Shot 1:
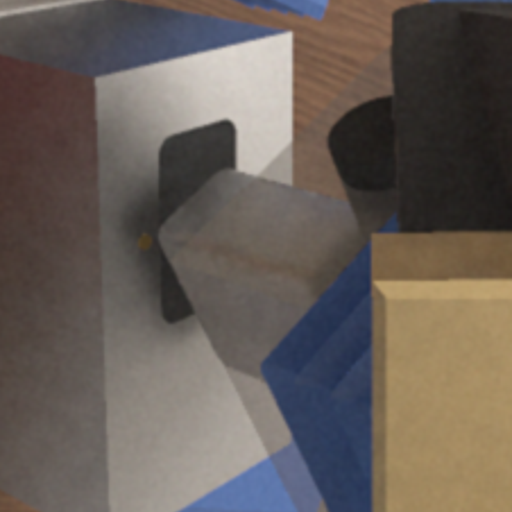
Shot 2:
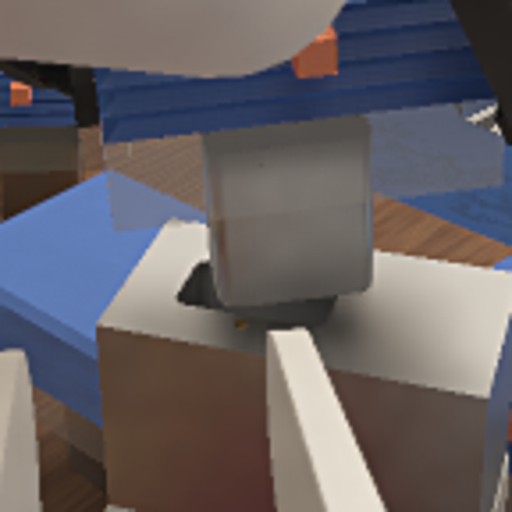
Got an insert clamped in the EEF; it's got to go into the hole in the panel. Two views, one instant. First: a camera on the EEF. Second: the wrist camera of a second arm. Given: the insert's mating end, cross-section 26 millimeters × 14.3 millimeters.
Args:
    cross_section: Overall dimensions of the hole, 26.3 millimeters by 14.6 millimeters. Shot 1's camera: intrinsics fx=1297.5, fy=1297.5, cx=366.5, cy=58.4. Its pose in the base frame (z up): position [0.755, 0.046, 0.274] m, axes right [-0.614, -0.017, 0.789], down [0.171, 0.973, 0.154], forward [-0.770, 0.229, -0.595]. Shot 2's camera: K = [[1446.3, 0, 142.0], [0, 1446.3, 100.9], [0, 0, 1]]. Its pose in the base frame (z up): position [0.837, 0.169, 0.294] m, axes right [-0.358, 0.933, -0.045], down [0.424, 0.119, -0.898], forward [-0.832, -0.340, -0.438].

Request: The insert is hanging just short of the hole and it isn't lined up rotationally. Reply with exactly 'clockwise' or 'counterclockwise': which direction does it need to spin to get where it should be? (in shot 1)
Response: clockwise

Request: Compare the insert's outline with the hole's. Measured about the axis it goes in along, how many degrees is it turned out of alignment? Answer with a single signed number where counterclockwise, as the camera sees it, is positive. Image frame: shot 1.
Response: +26 degrees
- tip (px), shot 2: [290, 277]
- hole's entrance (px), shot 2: [258, 292]

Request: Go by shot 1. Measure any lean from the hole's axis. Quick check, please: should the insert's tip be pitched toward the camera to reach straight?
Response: Yes

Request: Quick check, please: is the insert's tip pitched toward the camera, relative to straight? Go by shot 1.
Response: No
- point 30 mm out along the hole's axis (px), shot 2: [256, 136]
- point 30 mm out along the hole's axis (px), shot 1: [376, 277]
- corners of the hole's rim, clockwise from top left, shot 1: [157, 138], [236, 115], [237, 294], [161, 328]
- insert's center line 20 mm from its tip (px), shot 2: [285, 175]

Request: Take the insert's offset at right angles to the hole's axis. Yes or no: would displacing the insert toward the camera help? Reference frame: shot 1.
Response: Yes

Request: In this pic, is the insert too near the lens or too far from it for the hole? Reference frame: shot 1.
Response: Too far
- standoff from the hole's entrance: 4 mm
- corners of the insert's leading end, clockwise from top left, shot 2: [212, 263], [354, 245], [372, 291], [223, 309]
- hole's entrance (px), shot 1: [199, 220]

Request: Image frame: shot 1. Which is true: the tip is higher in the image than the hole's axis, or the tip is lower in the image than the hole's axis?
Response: lower

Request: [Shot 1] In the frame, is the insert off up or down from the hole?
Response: down

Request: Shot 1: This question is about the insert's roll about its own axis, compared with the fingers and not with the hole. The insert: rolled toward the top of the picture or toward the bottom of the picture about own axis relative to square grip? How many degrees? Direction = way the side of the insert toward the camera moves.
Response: 26° down

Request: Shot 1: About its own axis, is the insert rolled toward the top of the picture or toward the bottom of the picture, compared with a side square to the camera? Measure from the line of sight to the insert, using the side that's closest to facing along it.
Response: up
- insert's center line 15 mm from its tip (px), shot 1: [304, 295]
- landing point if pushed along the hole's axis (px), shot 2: [290, 297]
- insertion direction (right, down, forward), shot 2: [0.04, 0.90, 0.44]
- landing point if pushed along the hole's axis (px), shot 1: [200, 259]
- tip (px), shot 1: [222, 266]

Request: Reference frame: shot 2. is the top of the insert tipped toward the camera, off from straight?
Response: yes

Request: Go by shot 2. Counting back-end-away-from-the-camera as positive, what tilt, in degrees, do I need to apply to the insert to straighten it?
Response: 2 degrees
